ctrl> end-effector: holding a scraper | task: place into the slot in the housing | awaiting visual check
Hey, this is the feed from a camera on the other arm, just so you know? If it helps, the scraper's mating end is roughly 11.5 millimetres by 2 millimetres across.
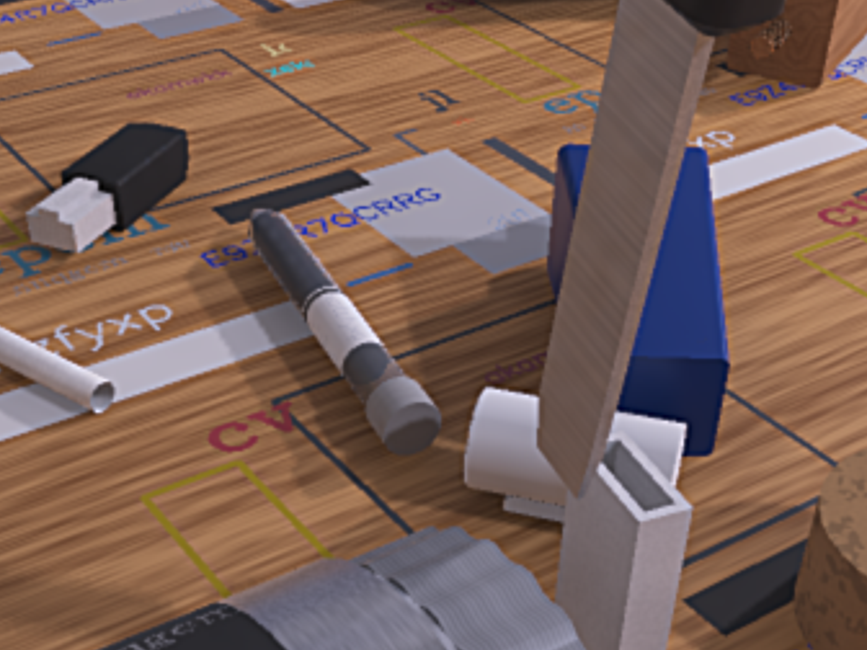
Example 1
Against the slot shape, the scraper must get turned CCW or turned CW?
CW

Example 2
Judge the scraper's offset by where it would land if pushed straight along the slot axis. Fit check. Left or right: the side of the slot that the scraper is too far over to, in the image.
Left

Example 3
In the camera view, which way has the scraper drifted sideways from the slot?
To the left

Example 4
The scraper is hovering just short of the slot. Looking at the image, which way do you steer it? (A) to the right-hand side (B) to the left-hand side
A

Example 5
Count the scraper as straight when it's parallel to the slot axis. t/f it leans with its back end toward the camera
true

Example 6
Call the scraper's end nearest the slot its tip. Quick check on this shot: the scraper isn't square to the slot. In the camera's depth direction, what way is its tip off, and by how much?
Away from the camera, 10°

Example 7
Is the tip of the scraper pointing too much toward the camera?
No

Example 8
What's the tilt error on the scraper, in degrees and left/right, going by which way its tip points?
5° left

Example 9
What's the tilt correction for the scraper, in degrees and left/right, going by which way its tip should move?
5° right

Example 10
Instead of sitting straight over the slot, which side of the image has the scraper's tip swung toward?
Left

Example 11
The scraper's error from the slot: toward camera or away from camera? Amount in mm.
Toward camera, 2.6 mm.

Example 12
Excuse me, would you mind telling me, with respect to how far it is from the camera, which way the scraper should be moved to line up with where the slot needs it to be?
Farther from the camera

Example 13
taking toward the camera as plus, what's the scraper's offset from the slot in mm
+2.6 mm
